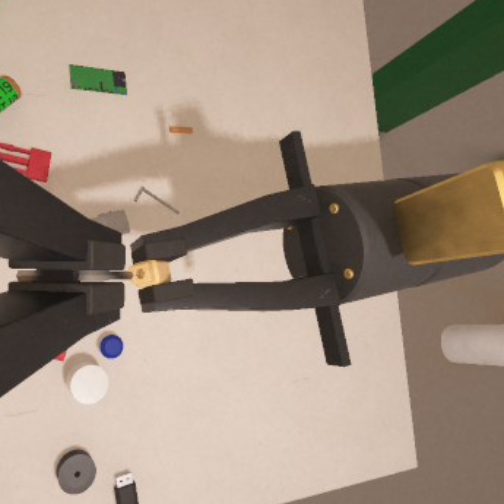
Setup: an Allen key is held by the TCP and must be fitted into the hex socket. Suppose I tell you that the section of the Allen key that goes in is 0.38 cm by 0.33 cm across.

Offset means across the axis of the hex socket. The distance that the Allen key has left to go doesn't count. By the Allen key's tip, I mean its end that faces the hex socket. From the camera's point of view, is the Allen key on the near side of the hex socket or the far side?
The far side.
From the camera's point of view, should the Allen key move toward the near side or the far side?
Toward the near side.
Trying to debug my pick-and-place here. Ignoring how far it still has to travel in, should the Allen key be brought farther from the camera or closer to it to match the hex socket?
Closer
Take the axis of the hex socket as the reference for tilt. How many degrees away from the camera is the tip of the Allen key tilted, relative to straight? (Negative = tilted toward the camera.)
3°
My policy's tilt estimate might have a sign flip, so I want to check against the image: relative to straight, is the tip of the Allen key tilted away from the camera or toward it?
The tip is tilted away from the camera.
